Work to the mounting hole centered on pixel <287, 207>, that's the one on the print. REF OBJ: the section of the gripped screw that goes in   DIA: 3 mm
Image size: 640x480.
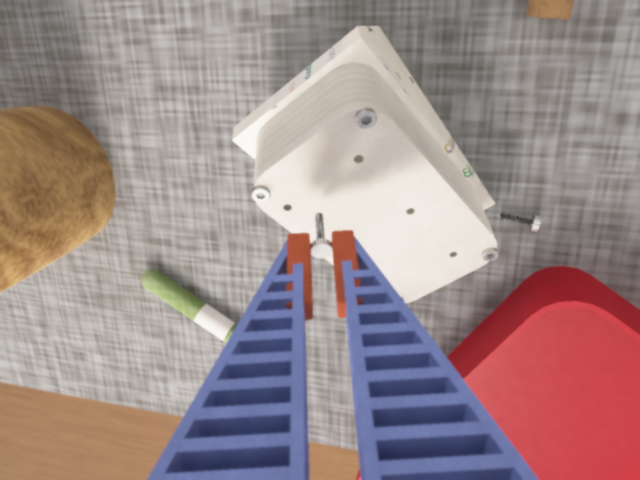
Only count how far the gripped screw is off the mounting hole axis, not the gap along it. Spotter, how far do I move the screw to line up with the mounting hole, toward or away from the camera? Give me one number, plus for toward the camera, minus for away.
-2.9 mm
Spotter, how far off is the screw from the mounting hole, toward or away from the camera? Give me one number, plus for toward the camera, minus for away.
+2.9 mm
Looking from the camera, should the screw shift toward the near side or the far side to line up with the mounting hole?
Far side
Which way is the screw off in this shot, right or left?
It's off to the right.
